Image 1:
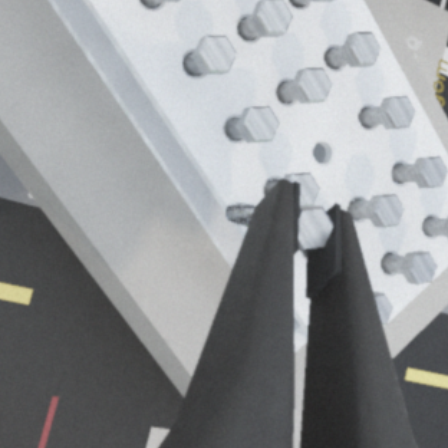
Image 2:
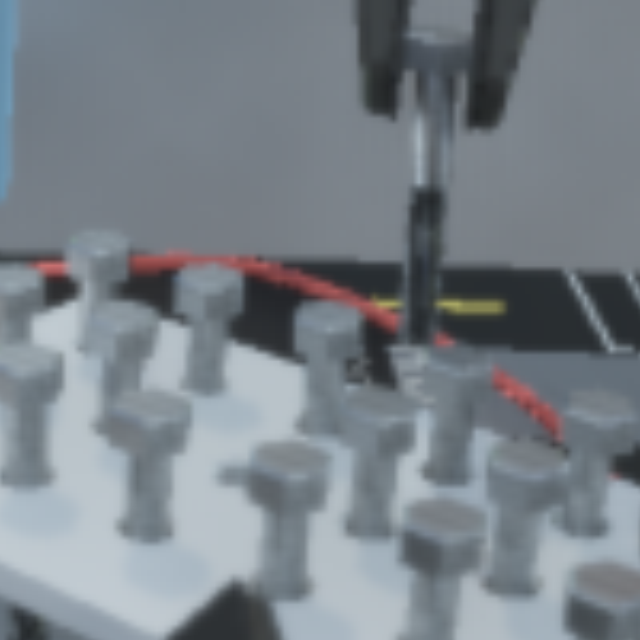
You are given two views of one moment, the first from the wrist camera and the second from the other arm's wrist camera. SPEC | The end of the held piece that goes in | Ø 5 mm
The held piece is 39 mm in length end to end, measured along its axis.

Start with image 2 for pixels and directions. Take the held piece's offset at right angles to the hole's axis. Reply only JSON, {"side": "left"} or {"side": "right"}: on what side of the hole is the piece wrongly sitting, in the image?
{"side": "right"}
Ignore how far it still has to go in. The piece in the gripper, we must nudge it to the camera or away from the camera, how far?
To the camera, 24.0 mm.
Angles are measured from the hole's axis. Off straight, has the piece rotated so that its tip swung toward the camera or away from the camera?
Toward the camera
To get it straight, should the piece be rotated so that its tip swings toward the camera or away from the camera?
Away from the camera
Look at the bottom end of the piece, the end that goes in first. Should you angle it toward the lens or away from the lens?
away
